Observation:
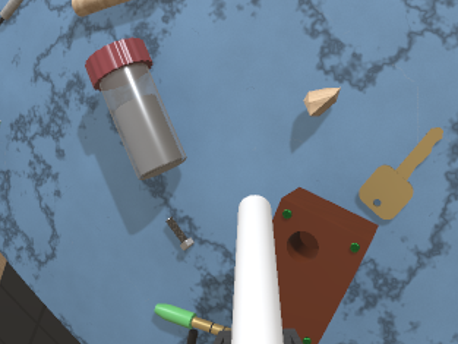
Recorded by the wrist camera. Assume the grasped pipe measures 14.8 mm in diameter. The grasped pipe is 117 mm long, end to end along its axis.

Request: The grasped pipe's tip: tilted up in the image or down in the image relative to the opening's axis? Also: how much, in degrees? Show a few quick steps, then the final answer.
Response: Tip at [254, 210]
50 mm back along its center line: [255, 267]
If it were straight, that would be at [206, 238]
The difference has a component of 27.3 px down in the image
At about 2.66 px/mm, that's 27.3 / 2.66 = 10.3 mm
Its rear end leans asin(10.3 / 50) = 12° that way, so its tip points up in the image
Final answer: Up, 12 degrees

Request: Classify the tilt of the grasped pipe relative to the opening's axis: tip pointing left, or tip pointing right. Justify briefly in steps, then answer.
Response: Tip at [254, 210]
50 mm back along its center line: [255, 267]
If it were straight, that would be at [206, 238]
The difference has a component of 44.6 px right
At about 2.6 px/mm, that's 44.6 / 2.6 = 17.2 mm
Its rear end leans asin(17.2 / 50) = 20° that way, so its tip points left
Final answer: Left

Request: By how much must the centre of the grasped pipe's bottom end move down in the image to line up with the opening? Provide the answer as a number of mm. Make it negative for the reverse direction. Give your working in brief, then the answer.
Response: Tip at [254, 210], opening at [302, 247]
Gap along the axis ≈ 6.7 mm
Pushed straight in, it lands at [259, 207]
Its miss has a component of 36.2 px up in the image
Scale that way ≈ 2.1 px/mm
Offset = 36.2 / 2.1 = 17.2 mm
Final answer: 17.2
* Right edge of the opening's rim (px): [318, 248]
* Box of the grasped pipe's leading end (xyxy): [238, 195, 271, 225]
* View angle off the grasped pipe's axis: 24 degrees
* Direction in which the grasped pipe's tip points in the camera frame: [-0.02, -0.35, 0.93]
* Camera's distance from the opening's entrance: 22.6 cm
